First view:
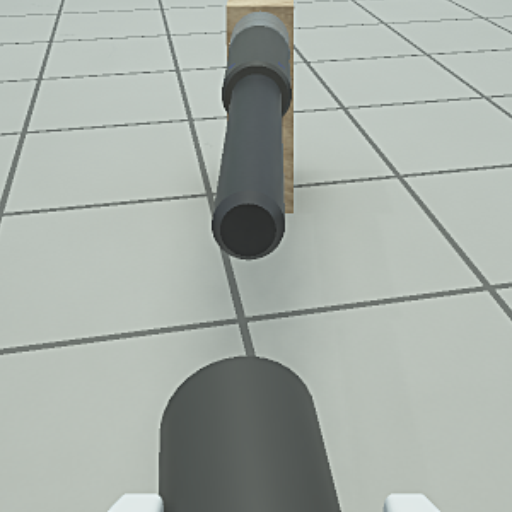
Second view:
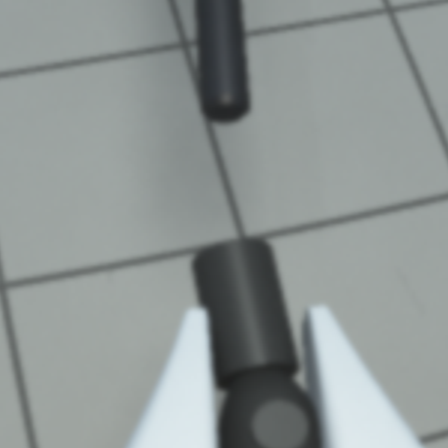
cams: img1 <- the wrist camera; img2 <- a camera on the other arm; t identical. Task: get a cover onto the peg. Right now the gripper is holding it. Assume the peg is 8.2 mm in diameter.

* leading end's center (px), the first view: (238, 425)
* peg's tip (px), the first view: (248, 230)
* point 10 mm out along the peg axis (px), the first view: (244, 284)
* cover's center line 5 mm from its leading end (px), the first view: (244, 477)
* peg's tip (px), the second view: (225, 114)
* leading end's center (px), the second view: (231, 255)
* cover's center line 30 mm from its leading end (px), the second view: (272, 443)
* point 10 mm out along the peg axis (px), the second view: (229, 169)
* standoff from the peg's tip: 22.6 mm
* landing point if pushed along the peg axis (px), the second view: (223, 127)
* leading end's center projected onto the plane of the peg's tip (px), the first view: (247, 266)

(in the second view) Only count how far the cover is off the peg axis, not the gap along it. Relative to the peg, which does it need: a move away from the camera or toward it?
toward

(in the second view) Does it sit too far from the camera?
Yes.

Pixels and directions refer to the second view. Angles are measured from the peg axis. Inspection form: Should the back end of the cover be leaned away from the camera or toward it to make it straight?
The back end should be leaned 2° toward the camera.

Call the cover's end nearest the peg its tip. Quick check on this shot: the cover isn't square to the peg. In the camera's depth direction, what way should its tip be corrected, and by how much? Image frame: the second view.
Away from the camera, 2°

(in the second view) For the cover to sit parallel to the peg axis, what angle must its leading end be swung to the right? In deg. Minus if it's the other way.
8

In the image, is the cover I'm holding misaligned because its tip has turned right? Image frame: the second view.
No
